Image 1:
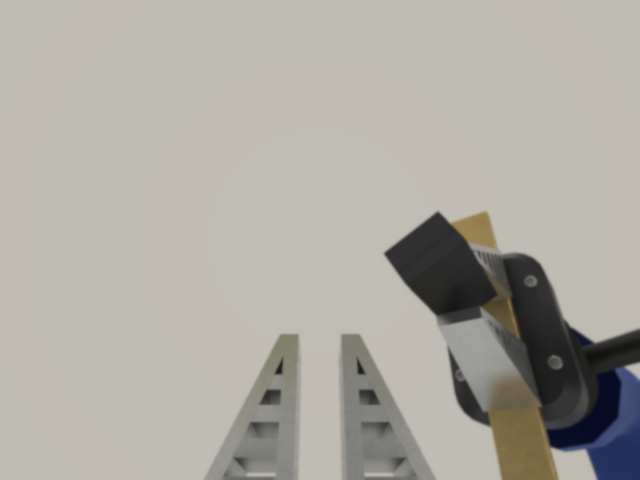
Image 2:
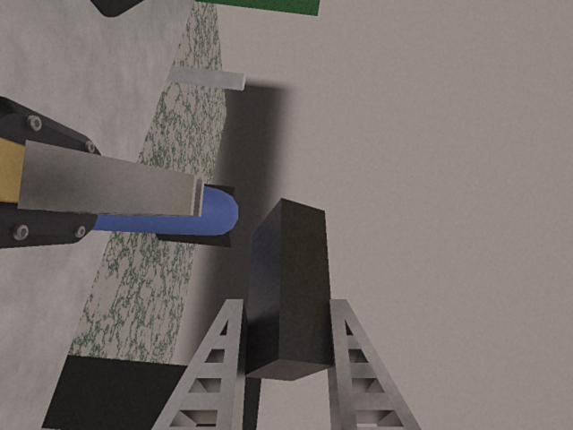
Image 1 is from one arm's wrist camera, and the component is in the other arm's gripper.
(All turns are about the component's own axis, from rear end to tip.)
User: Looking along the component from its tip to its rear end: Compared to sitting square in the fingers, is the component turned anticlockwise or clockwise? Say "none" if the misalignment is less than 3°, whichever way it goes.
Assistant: Anticlockwise
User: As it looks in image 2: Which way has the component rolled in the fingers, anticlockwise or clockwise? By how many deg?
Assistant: 26° clockwise
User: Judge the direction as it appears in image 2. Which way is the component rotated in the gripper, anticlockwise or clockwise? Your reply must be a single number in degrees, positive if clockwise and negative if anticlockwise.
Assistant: 26
